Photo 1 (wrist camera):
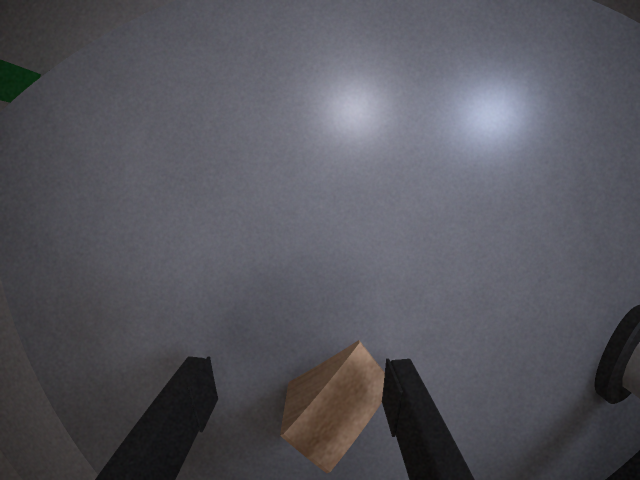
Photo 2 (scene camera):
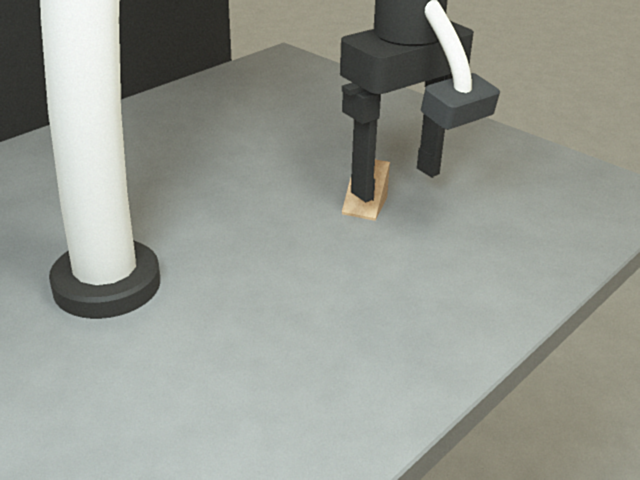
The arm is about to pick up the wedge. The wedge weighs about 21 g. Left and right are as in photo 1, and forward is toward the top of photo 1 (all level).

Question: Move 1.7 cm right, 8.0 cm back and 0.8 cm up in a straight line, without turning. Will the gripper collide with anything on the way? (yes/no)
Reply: no
